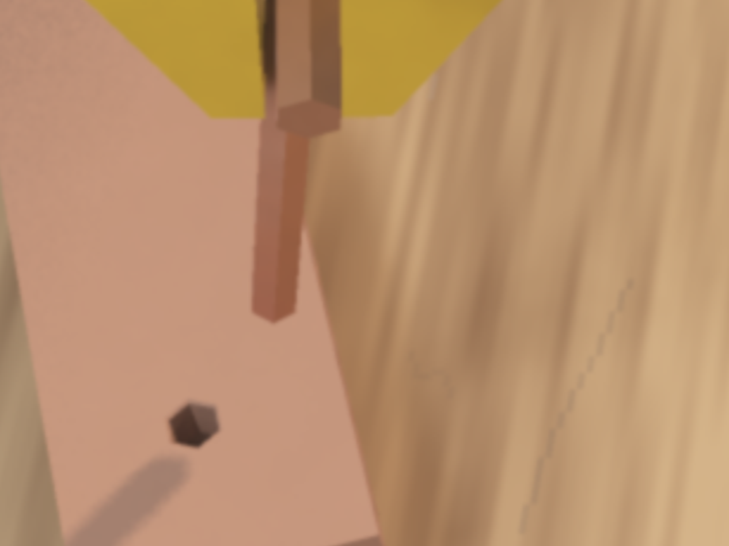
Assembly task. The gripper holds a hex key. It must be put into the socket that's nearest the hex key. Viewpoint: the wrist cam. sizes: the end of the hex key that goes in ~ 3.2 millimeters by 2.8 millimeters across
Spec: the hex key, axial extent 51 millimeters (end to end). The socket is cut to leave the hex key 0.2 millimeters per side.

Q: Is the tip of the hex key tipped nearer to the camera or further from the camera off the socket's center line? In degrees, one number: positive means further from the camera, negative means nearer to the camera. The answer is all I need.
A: 11

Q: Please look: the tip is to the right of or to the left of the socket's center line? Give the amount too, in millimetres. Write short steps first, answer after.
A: Tip at (273, 302), socket at (193, 423)
Gap along the axis ≈ 9.2 mm
Pushed straight in, it lands at (299, 381)
Its miss has a component of 114.2 px to the right
Scale that way ≈ 15.0 px/mm
Offset = 114.2 / 15.0 = 7.6 mm
=> Right, 7.6 mm

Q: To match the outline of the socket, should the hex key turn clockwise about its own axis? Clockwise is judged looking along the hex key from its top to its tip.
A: No
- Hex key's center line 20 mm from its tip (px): (284, 135)
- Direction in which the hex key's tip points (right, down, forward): [-0.07, 0.35, 0.93]
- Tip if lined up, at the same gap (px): (161, 346)
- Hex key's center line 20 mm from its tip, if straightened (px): (207, 102)
